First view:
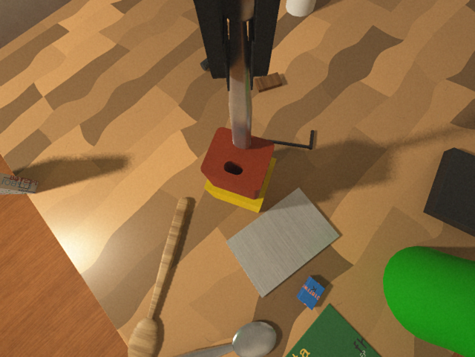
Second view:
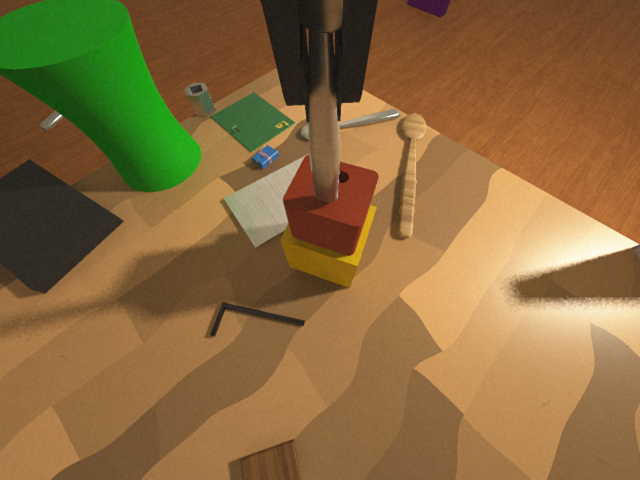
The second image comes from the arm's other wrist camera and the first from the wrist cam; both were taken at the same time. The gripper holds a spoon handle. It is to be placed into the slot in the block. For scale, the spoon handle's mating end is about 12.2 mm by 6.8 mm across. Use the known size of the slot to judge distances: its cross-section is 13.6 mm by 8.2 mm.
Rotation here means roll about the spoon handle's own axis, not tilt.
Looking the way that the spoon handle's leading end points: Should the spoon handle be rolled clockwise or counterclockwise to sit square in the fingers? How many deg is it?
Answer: Counterclockwise, 18°

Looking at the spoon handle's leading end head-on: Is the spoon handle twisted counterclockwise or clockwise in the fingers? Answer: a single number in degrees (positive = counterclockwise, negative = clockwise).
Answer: 18
